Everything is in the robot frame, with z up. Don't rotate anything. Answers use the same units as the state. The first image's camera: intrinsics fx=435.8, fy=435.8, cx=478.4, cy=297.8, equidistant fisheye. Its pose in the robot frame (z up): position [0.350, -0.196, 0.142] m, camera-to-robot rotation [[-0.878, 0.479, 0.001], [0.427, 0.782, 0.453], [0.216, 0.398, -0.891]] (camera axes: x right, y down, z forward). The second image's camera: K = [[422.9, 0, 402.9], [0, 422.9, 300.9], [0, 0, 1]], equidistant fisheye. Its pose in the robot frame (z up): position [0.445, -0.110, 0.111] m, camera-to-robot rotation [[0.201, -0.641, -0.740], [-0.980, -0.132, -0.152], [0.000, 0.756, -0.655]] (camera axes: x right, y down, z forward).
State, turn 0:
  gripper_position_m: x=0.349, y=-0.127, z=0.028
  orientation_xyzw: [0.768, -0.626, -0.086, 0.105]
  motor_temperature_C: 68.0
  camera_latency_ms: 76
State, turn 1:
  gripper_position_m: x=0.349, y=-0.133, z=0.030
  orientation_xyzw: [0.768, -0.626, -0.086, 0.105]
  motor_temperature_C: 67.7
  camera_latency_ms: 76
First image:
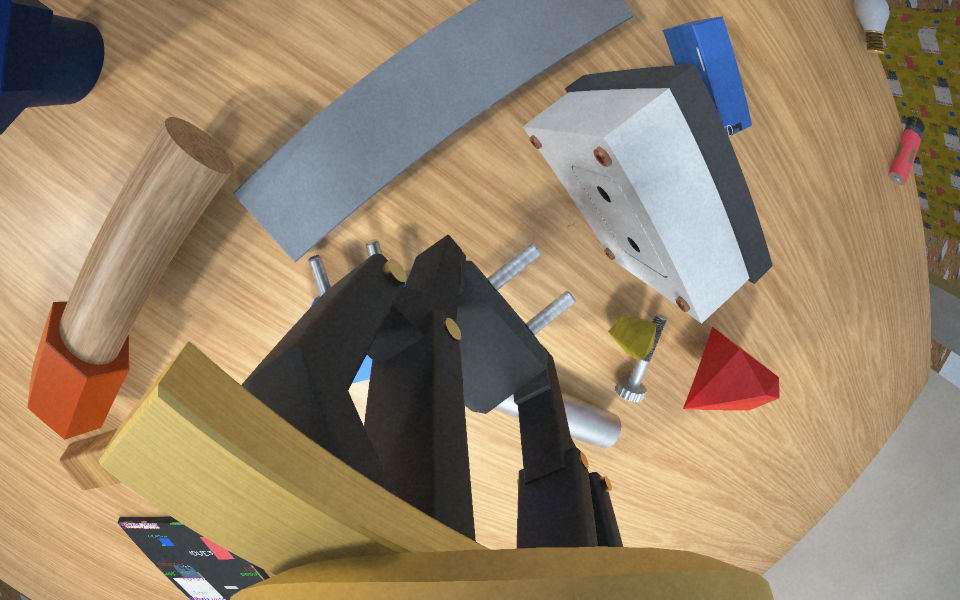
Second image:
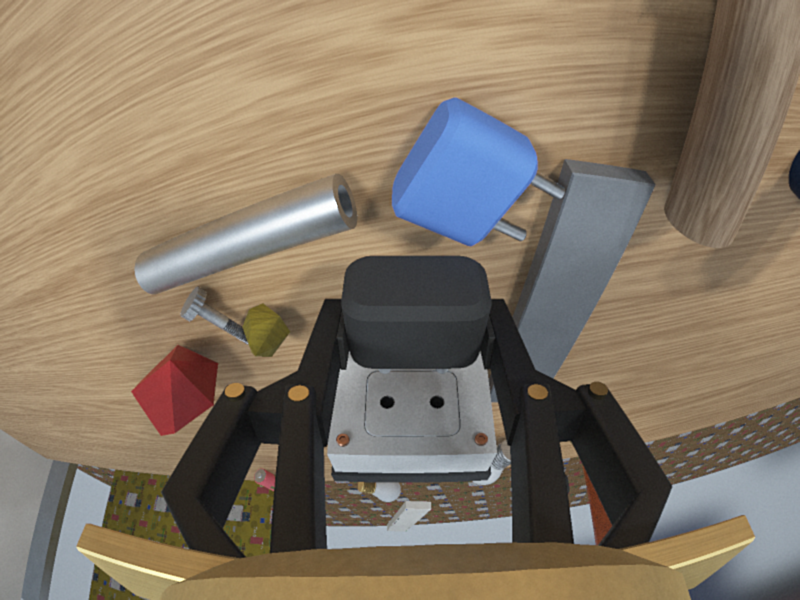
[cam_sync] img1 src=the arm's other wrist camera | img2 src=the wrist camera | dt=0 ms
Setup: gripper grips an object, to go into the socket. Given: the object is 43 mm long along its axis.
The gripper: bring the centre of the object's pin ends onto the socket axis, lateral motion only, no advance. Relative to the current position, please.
x=0.000, y=0.000, z=0.000
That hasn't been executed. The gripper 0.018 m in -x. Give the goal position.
x=0.331, y=-0.133, z=0.030
